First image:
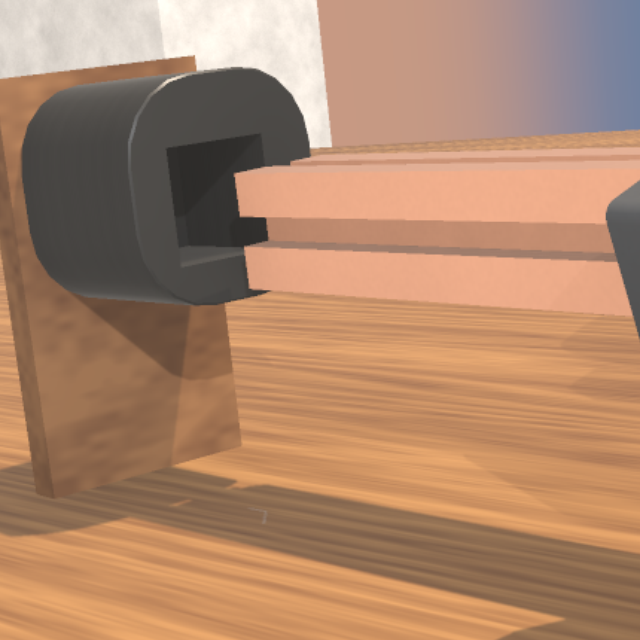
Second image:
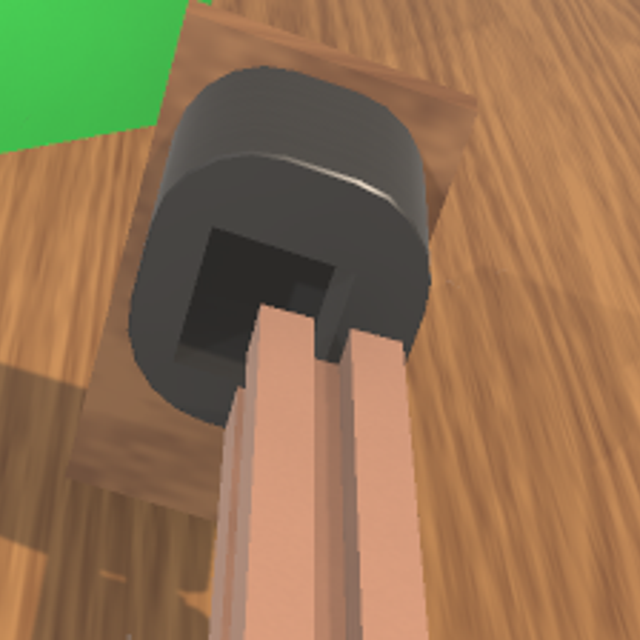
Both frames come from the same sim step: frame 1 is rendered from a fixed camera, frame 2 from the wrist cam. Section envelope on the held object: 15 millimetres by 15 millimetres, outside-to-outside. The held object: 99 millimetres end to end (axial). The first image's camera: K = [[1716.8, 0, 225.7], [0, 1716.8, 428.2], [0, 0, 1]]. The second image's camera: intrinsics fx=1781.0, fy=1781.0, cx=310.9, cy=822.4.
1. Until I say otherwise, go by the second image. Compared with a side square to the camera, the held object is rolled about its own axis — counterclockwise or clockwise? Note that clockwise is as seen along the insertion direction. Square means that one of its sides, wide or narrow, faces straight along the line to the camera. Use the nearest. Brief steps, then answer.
Across its tip, its midline runs from [242, 370] to [380, 406]
Square to the camera, that would run from [240, 388] to [384, 388]
So it's rolled about 16° clockwise
Answer: clockwise

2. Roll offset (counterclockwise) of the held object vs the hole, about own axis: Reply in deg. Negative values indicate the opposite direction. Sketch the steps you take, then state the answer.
Across its tip, its midline runs from [242, 370] to [380, 406]
Matched to the hole, that would run from [242, 368] to [380, 408]
So it's rolled about 2° counterclockwise
Answer: 2

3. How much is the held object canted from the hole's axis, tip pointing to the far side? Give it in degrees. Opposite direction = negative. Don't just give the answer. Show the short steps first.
If it were straight, the held object would be seen about 26° from end-on
It's seen about 27° from end-on
Its back end leans 27 - 26 = 1° to the far side, so its tip points to the near side
Answer: -1

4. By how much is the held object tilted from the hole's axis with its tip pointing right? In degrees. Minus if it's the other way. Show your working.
Tip at [312, 388]
30 mm back along its center line: [312, 542]
If it were straight, that would be at [303, 535]
The difference has a component of 9.6 px right
At about 10.96 px/mm, that's 9.6 / 10.96 = 0.9 mm
Its back end leans asin(0.9 / 30) = 2° that way, so its tip points left
Answer: -2

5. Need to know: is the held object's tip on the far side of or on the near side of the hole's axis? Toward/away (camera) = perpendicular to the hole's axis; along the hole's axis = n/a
far side

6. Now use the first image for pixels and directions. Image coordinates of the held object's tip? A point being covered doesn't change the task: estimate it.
[286, 221]

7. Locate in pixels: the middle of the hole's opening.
[221, 199]

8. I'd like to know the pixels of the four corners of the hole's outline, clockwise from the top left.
[166, 148], [261, 133], [274, 248], [181, 267]

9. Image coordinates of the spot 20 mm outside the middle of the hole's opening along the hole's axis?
[318, 198]

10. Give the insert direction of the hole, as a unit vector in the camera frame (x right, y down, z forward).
[-0.59, -0.10, 0.80]

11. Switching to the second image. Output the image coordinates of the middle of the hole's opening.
[262, 318]

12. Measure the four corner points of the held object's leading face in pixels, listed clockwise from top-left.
[261, 304], [402, 342], [359, 467], [224, 433]

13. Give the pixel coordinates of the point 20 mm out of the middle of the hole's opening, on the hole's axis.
[252, 405]

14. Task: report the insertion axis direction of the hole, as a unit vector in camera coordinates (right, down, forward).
[0.03, -0.64, 0.77]

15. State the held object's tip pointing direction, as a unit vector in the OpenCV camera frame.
[0.00, -0.65, 0.76]

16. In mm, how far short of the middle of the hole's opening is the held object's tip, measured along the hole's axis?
4.5 mm

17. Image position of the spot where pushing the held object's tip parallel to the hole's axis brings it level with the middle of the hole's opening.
[313, 369]

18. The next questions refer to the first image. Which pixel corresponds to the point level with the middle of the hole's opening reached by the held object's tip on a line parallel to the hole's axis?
[265, 220]

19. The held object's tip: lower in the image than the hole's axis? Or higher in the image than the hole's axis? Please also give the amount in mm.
2.8 mm lower

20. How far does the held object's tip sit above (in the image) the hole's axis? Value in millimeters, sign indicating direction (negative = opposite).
-2.8
